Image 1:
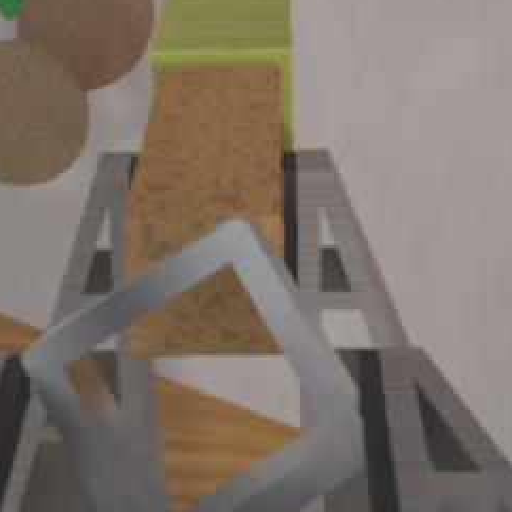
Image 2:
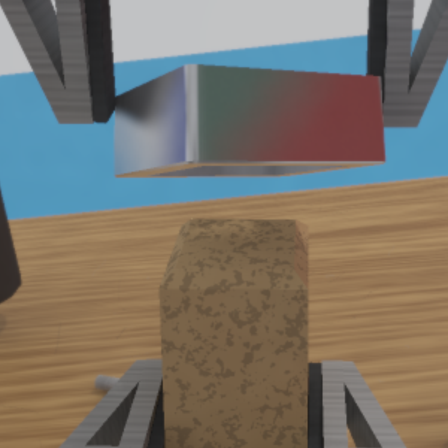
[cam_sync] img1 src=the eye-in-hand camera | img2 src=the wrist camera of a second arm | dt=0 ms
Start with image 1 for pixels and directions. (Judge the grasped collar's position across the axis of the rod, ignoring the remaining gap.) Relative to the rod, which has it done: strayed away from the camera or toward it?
away
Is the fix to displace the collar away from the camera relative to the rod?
No
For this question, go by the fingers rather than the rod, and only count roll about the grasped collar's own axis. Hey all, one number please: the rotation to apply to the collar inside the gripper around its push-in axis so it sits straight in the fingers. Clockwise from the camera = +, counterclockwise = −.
31°
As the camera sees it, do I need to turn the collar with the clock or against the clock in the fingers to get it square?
with
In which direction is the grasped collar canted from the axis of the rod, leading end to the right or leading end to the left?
right
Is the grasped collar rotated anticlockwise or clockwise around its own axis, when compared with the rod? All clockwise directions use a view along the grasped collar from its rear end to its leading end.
anticlockwise
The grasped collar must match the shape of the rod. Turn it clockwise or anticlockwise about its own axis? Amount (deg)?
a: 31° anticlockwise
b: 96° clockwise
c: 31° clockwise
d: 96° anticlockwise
c
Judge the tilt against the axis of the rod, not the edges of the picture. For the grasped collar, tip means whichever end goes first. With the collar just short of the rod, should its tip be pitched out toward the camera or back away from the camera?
Out toward the camera
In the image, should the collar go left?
Yes
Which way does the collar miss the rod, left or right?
right
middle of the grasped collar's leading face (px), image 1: (208, 378)
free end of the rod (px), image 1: (204, 296)
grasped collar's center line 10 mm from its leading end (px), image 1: (199, 399)
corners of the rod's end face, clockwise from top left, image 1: (137, 239), (266, 238), (269, 351), (143, 352)
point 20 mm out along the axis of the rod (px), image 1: (193, 398)
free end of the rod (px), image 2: (239, 242)
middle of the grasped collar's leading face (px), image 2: (244, 171)
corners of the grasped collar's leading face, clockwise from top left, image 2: (111, 178), (188, 163), (390, 163), (284, 176)
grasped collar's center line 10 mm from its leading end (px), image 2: (243, 102)
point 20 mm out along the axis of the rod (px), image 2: (237, 115)
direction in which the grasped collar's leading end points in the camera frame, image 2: [0.04, 0.98, -0.21]
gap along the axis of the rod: 12.5 mm
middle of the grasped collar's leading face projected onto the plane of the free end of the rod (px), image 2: (246, 251)
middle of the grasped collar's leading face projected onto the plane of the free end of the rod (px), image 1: (214, 316)
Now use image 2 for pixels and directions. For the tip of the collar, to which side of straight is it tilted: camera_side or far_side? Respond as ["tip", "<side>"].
["tip", "camera_side"]
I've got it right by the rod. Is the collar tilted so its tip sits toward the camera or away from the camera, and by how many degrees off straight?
Tip toward the camera, 24°
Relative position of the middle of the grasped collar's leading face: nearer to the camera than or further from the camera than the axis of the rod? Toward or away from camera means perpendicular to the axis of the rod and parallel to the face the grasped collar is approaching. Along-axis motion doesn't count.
nearer
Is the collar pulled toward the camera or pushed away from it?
pulled
